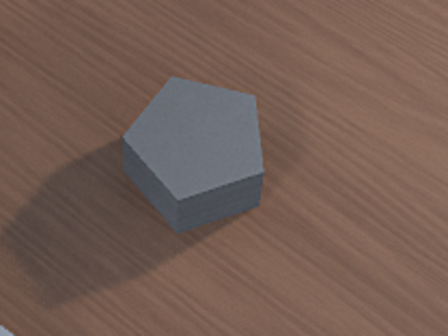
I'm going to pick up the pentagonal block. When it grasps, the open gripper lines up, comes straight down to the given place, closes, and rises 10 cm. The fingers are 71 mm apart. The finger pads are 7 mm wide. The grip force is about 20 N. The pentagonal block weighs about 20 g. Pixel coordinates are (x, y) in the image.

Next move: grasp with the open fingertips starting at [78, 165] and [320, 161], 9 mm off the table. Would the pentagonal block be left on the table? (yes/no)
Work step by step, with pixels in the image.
Way in: clear.
The fingers overlap it by 10 mm from their tips.
Width at the pads: 39 mm
Once gripped, the pads press on it head-on.
Weight: about 20 g
Center of mass: [197, 152], 4 mm horizontally from the middle of where it's gripped
The pads can hold that.
Answer: no
